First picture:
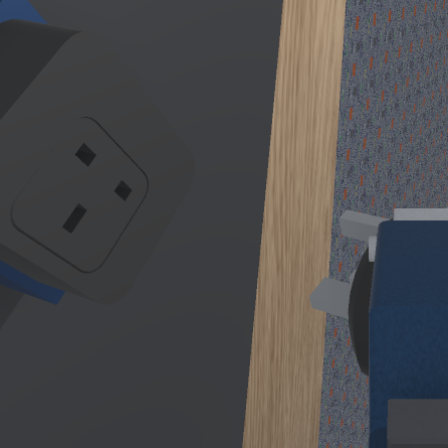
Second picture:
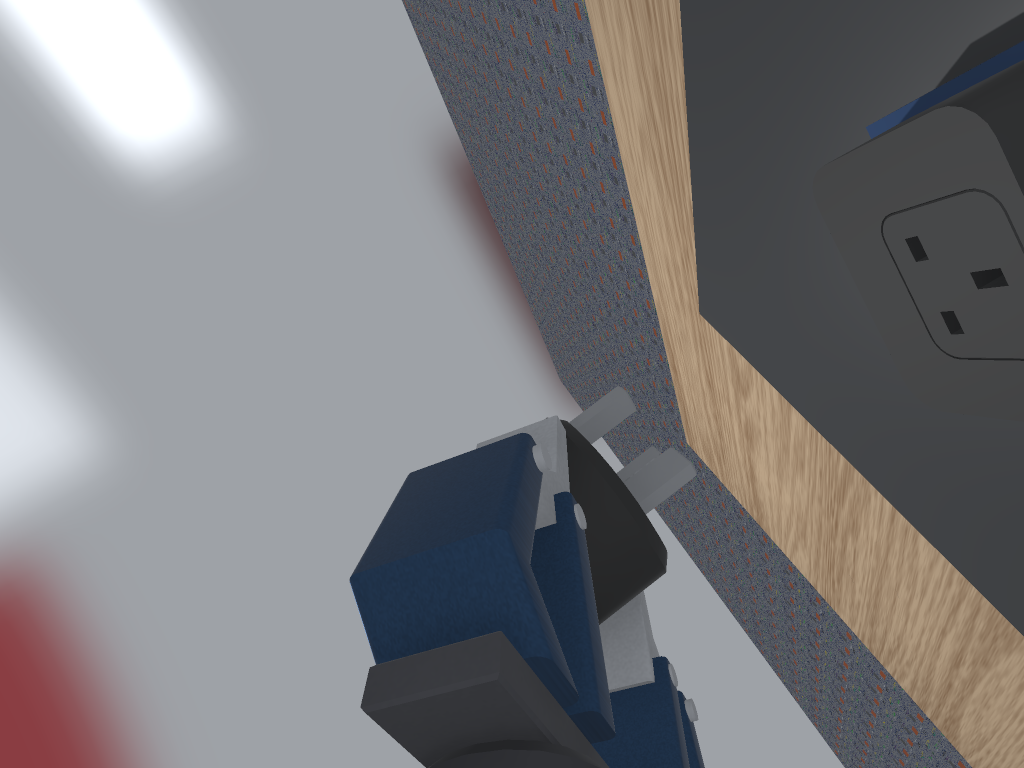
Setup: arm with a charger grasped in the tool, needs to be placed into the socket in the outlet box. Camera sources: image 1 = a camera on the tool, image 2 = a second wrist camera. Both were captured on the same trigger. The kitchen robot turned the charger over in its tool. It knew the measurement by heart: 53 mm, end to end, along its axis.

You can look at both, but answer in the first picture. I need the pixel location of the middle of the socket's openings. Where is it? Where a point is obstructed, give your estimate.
(88, 198)

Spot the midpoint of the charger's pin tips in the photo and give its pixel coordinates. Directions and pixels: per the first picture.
(331, 273)

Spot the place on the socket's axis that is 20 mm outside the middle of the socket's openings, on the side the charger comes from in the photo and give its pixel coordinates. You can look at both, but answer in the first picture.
(139, 212)

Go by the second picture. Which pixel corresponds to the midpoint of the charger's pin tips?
(666, 444)

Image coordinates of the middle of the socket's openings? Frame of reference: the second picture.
(963, 282)

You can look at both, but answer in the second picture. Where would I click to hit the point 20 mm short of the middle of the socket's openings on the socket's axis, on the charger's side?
(896, 321)

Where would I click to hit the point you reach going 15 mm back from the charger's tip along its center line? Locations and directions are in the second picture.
(617, 482)

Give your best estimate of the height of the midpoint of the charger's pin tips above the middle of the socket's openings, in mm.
85.5

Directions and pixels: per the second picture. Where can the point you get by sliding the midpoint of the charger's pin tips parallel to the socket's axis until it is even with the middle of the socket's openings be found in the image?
(962, 273)

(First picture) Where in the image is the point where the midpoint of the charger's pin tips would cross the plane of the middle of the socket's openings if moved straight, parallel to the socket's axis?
(90, 204)

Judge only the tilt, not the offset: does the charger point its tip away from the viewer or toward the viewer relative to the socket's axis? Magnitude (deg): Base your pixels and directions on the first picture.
7° away

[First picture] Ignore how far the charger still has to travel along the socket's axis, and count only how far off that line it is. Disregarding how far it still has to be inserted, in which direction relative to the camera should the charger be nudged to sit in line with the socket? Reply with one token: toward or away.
toward

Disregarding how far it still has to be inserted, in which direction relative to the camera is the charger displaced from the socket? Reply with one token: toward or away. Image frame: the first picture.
away

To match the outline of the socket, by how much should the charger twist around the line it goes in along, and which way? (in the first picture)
Anticlockwise, 24°.

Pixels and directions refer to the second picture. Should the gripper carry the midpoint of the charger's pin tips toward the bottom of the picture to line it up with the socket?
yes
